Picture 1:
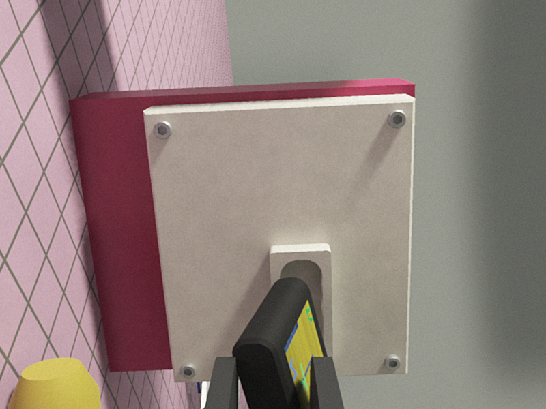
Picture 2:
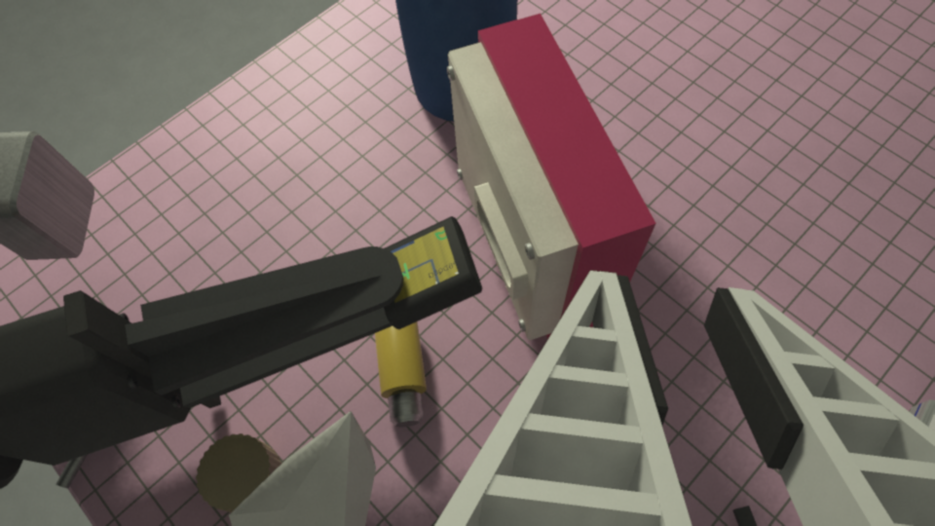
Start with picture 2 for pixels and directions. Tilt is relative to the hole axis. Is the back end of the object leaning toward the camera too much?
No

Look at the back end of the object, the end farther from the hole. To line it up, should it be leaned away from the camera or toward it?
Toward it

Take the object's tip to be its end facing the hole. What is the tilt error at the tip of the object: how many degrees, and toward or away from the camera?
14° toward the camera

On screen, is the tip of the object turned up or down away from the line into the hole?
up
